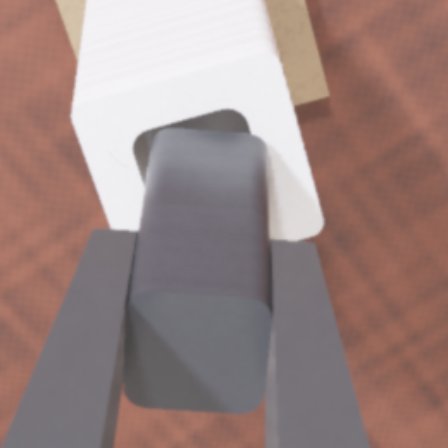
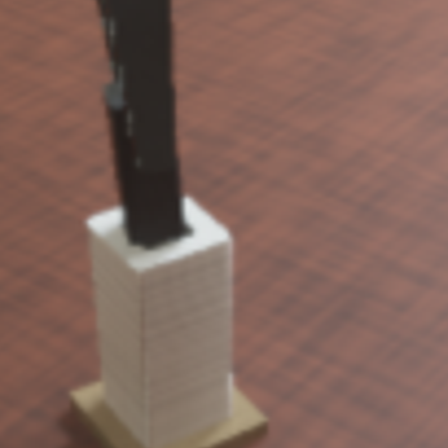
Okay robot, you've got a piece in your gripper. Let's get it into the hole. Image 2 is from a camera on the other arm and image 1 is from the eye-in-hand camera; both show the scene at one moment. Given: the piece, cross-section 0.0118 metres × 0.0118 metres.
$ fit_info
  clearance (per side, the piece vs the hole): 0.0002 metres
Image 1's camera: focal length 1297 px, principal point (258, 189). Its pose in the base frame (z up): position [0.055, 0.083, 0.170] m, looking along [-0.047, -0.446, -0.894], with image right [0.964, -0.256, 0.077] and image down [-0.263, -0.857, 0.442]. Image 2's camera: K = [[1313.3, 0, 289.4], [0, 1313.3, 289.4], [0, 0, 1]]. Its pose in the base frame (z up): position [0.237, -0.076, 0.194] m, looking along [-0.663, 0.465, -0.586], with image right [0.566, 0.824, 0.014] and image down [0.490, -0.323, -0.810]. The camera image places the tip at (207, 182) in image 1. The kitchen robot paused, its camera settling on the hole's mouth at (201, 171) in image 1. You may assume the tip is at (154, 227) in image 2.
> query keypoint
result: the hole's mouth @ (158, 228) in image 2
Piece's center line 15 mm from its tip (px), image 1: (202, 261)
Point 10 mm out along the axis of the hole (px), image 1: (205, 216)
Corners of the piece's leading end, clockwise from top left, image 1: (151, 126), (270, 134), (261, 236), (147, 228)
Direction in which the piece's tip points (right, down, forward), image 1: [0.00, -0.48, 0.87]
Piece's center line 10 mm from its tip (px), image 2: (148, 183)
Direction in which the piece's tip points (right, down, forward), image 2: [0.06, 0.84, 0.54]
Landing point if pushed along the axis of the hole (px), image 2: (154, 231)
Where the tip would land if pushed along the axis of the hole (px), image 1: (207, 179)

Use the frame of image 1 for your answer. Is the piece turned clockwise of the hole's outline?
Yes.

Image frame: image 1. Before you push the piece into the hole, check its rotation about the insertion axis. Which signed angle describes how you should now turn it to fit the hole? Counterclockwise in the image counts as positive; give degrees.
+19.2°

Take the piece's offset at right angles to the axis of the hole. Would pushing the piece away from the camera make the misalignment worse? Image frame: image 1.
Yes

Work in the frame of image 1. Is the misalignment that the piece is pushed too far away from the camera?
Yes

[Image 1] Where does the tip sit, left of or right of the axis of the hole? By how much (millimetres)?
0.6 mm right

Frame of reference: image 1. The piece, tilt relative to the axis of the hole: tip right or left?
Right

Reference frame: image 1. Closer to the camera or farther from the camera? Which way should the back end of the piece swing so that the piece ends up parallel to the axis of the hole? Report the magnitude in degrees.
2.4° closer

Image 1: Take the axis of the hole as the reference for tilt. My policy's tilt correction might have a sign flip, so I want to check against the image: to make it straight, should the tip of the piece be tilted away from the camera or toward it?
The tip should be tilted away from the camera.

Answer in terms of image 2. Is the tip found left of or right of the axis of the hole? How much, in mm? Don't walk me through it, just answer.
0.7 mm left

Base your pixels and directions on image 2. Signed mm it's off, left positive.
0.7 mm
